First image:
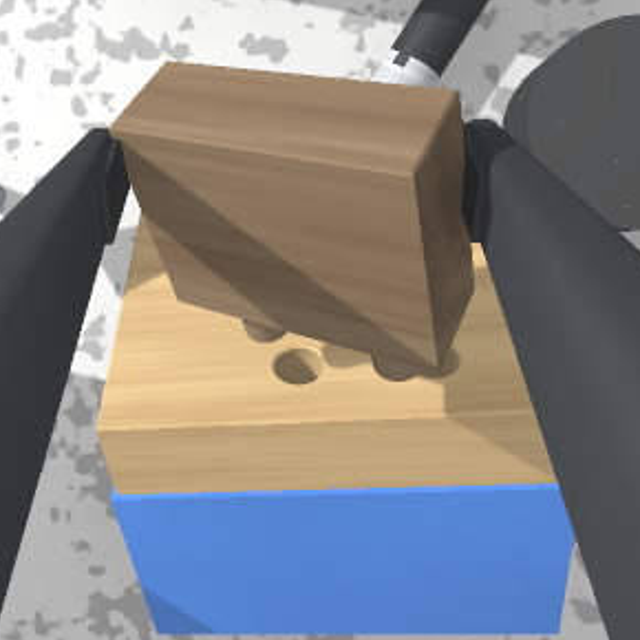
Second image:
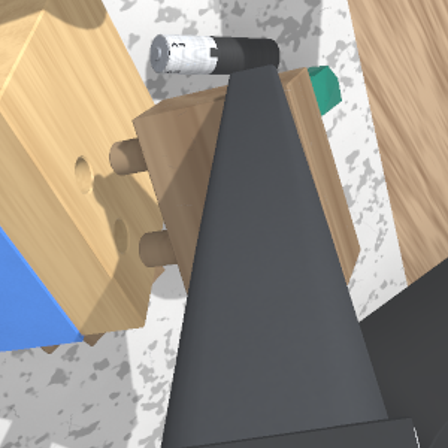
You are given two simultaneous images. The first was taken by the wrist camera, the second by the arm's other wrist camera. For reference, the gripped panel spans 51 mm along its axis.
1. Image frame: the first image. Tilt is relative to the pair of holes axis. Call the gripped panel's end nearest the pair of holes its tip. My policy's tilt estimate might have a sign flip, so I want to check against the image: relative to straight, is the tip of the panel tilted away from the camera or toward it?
The tip is tilted away from the camera.

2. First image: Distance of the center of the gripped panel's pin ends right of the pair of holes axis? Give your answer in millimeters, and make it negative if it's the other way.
-5.7

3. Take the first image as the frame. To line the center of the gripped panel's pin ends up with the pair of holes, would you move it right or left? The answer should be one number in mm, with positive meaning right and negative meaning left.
5.7

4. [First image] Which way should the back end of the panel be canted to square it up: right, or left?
It should be canted right.

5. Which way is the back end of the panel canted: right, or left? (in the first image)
It's canted left.

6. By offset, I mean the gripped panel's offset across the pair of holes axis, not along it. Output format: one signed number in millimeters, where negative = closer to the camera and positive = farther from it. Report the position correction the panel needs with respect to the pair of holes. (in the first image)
7.0

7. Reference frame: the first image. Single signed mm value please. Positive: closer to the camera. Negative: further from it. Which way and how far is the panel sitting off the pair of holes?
7.0

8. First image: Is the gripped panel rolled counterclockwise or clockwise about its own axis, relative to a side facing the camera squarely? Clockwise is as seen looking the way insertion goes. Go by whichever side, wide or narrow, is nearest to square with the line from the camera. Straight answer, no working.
Clockwise

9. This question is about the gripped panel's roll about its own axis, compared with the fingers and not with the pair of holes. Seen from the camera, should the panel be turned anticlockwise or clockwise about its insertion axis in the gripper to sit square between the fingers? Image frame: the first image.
Anticlockwise

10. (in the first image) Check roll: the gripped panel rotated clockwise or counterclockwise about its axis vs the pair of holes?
Clockwise

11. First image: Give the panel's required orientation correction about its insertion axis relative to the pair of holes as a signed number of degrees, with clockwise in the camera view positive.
-27°
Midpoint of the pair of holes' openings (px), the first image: x=365, y=361
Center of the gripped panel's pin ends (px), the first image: x=330, y=344
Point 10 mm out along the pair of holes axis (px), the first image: x=362, y=321
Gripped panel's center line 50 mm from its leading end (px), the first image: x=272, y=112
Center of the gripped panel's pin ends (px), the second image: x=131, y=204
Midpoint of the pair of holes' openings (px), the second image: x=104, y=206
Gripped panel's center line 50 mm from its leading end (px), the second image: x=324, y=172
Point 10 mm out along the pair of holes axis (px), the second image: x=138, y=200
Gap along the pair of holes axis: 11.9 mm
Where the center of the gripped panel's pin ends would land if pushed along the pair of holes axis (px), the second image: x=88, y=212
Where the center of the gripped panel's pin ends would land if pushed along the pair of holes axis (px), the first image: x=335, y=391
